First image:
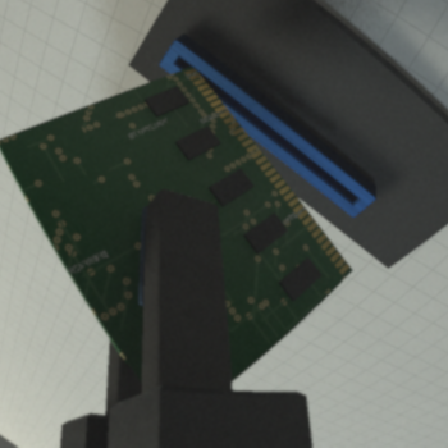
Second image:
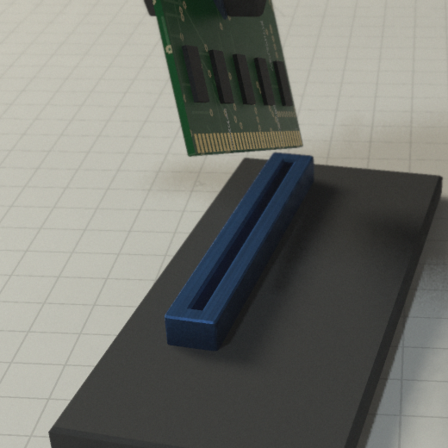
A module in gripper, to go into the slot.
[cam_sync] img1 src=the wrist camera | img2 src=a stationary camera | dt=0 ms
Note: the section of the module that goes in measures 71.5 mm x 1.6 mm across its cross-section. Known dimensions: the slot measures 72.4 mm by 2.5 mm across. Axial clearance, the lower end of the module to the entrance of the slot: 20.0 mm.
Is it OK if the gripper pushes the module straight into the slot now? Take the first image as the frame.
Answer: Not yet. Swing the module's rear end 26.8 deg right and 10.6 deg to the near side, pivoting on its leading end. Shift the module 3.4 mm left and 2.1 mm to the far side. Then slide it straight in.
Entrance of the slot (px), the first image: (270, 132)
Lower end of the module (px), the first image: (270, 164)
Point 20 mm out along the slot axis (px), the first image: (256, 166)
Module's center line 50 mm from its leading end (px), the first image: (111, 259)
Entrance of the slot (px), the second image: (248, 225)
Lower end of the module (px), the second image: (253, 151)
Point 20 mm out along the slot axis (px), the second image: (244, 145)
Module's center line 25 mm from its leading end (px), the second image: (228, 36)
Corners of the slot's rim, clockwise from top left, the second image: (284, 160), (293, 161), (203, 307), (191, 305)
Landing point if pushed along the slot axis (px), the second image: (257, 231)
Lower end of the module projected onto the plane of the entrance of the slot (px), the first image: (282, 131)
